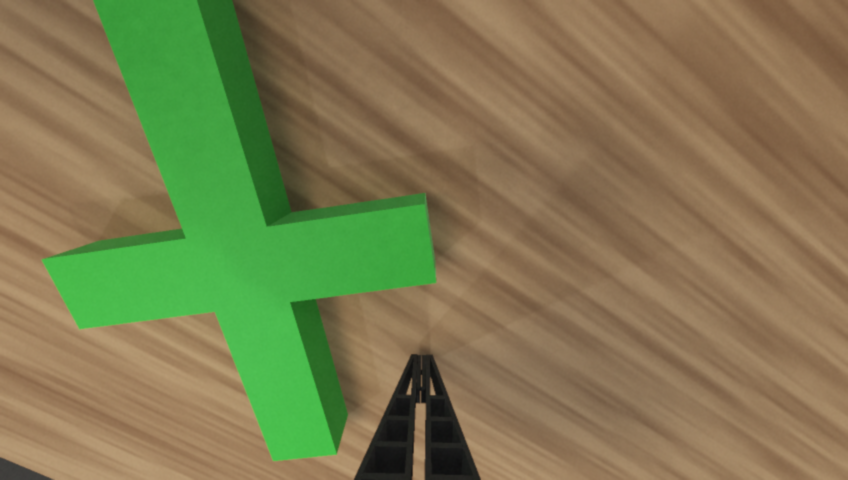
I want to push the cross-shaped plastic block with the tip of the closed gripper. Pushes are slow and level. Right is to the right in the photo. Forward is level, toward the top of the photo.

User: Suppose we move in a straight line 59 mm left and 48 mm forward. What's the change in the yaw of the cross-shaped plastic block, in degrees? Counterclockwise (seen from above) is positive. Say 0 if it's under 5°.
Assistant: 0

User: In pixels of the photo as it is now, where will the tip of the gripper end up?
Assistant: (260, 249)

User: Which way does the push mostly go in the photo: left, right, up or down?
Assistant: left

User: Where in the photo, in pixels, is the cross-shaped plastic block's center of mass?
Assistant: (254, 260)
